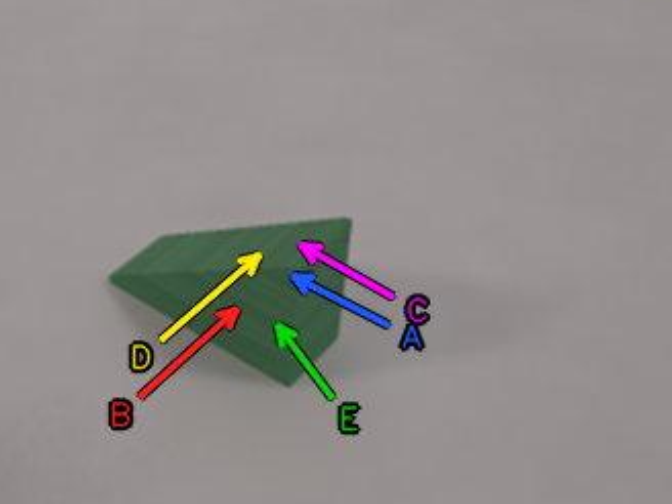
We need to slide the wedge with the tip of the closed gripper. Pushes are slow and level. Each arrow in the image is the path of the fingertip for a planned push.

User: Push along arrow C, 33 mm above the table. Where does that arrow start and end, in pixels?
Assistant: From [391, 296] to [302, 245]

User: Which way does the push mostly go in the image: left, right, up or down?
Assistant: left

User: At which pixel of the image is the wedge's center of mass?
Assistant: [247, 286]

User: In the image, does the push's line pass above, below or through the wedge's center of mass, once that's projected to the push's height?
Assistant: Above it

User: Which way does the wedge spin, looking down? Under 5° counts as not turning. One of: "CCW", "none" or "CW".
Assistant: CCW
